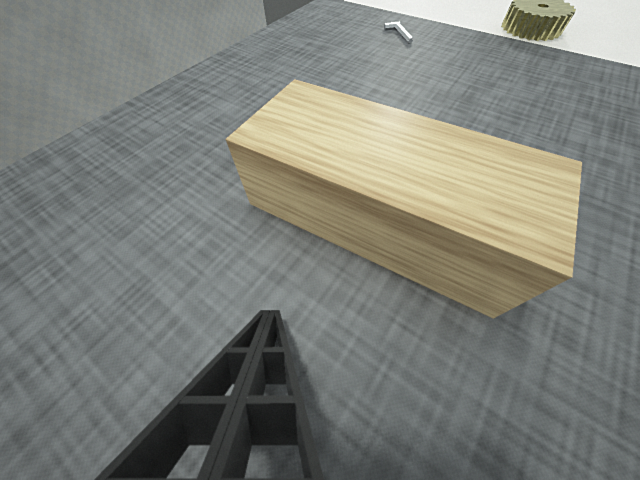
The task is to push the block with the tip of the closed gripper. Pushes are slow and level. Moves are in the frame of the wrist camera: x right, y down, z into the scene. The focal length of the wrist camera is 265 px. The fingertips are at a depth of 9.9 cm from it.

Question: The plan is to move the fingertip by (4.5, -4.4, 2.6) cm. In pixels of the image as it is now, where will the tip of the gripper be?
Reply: (376, 212)

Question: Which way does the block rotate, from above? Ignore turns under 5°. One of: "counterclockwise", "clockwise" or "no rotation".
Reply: no rotation
